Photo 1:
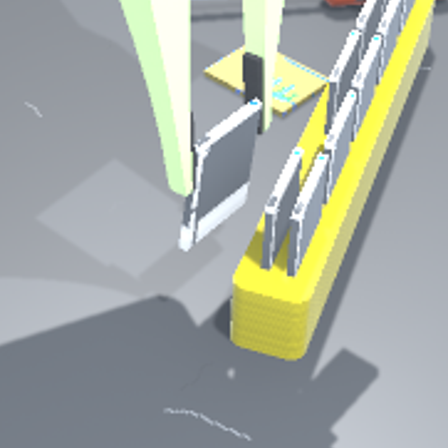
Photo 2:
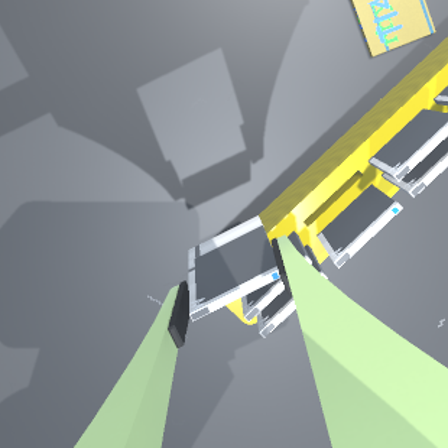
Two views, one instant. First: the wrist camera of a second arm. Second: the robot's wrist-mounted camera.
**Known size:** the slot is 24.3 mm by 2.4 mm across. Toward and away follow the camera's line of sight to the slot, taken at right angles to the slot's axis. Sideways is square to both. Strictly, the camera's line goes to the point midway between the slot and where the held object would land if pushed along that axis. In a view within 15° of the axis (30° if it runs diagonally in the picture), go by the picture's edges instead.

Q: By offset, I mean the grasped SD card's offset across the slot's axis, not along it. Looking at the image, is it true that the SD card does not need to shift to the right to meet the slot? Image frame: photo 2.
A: No
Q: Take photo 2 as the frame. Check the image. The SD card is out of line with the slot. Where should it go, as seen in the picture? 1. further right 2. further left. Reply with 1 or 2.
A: 1
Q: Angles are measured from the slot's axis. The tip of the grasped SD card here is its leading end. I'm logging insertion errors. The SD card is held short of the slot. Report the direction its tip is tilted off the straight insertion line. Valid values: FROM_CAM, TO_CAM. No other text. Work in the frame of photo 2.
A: TO_CAM
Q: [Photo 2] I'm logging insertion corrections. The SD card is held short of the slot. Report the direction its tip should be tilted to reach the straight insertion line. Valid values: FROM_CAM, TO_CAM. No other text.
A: FROM_CAM
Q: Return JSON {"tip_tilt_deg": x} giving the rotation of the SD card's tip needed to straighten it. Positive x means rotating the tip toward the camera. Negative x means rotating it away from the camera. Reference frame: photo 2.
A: {"tip_tilt_deg": -4}
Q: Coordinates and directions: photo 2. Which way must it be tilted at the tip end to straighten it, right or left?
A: right
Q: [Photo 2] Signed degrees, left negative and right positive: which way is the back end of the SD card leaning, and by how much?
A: +2°
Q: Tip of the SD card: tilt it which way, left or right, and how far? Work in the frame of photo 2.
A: 2° to the right
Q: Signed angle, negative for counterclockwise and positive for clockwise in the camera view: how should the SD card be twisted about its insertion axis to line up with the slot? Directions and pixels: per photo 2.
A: -18°
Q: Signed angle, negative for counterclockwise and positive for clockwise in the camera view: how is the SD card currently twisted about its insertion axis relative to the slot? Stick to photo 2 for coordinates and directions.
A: 18°
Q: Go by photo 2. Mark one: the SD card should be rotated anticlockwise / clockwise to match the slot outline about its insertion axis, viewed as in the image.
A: anticlockwise
